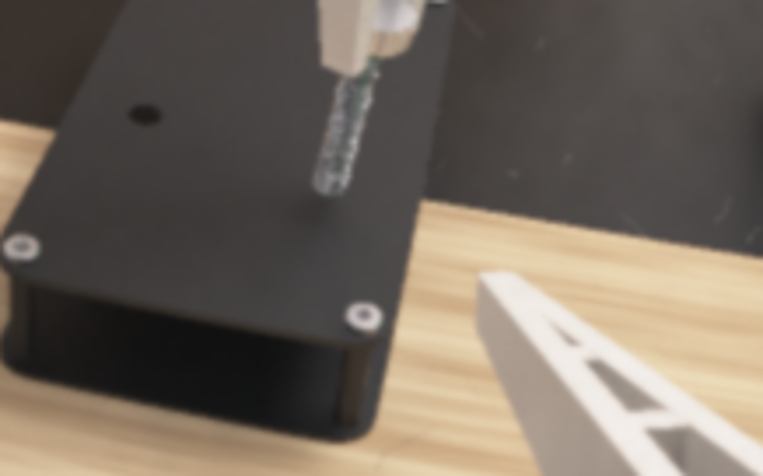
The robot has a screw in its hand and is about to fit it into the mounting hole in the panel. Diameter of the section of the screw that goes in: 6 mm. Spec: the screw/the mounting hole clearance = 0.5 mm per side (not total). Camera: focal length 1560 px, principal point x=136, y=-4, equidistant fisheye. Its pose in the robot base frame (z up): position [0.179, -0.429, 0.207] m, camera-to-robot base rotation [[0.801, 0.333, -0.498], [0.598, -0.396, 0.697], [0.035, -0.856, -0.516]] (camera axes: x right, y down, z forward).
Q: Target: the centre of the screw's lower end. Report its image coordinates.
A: x=328, y=187

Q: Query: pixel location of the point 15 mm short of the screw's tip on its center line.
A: x=346, y=122

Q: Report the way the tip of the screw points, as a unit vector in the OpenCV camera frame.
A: [-0.15, 0.84, 0.52]

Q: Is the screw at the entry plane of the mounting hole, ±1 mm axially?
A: No

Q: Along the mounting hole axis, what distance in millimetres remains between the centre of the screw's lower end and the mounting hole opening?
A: 3.7 mm

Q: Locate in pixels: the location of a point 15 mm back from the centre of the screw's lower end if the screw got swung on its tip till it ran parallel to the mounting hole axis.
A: x=337, y=121

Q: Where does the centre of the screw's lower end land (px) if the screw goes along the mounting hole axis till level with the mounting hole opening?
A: x=326, y=202

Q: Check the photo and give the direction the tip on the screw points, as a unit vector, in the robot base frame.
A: [-0.09, -0.06, -0.99]

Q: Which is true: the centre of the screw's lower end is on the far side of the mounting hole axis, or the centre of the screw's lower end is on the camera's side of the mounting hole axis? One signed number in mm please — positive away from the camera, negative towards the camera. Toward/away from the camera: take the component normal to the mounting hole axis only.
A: -23.3

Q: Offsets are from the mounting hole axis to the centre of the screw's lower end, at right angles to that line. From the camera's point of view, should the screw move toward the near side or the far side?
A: Toward the far side.

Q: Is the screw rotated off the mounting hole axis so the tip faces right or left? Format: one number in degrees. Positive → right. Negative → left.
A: -6

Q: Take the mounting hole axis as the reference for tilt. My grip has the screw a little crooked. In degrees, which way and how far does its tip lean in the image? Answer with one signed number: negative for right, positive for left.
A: 6°

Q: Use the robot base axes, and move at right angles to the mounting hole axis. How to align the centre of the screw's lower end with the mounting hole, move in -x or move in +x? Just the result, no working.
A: -x

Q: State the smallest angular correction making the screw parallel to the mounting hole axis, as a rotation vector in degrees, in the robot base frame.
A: [4, -5, 0]
